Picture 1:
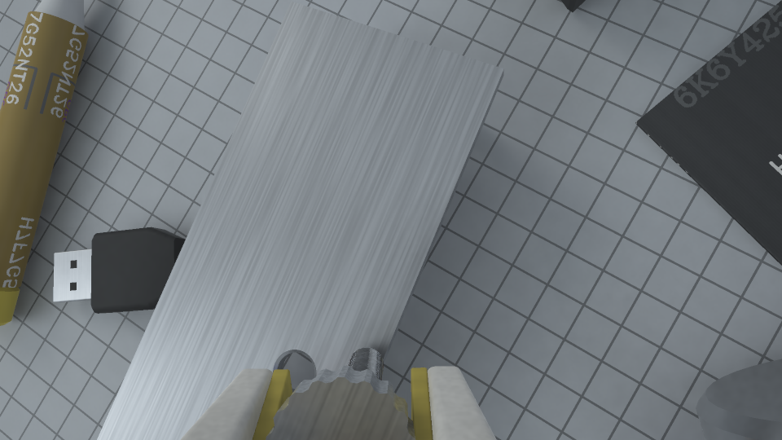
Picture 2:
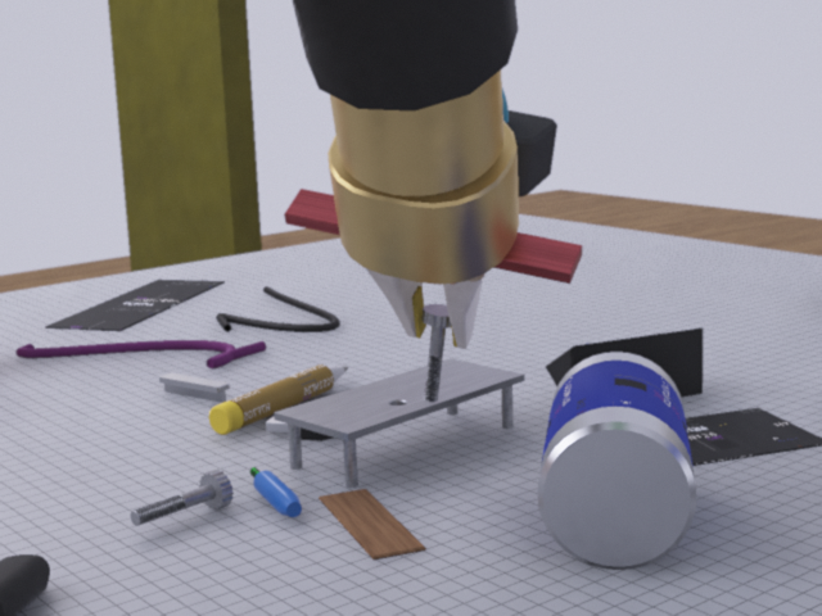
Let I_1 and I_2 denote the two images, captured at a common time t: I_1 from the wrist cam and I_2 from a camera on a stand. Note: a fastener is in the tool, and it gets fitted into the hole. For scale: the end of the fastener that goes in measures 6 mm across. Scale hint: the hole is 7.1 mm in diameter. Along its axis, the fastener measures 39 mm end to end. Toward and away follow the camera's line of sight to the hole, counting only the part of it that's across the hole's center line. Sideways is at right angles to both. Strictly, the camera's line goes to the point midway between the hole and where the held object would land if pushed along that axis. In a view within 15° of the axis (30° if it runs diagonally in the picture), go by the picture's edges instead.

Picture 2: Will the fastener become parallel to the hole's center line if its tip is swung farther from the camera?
No
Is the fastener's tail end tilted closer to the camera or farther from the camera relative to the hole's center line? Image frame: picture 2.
Closer
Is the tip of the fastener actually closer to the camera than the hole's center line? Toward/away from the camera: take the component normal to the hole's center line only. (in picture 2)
Yes
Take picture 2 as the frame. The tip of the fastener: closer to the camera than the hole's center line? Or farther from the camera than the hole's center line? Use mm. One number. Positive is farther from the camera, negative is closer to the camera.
-3.0
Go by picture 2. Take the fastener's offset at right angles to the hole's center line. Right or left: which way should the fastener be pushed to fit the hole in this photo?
It should be pushed to the left.
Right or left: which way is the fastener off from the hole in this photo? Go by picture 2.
It's off to the right.
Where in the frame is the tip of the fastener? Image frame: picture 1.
(366, 363)
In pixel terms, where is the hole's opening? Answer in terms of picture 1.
(294, 373)
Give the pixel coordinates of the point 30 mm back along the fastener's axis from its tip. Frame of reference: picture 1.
(349, 422)
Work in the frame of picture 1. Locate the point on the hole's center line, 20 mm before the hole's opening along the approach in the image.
(241, 395)
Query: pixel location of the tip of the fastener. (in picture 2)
(430, 399)
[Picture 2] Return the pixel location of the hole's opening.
(398, 402)
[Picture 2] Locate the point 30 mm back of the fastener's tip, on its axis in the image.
(438, 331)
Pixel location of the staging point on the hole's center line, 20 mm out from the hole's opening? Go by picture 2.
(396, 355)
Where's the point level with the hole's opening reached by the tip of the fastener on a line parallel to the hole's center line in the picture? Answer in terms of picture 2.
(430, 403)
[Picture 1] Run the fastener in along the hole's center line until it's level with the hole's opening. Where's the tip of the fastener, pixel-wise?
(368, 362)
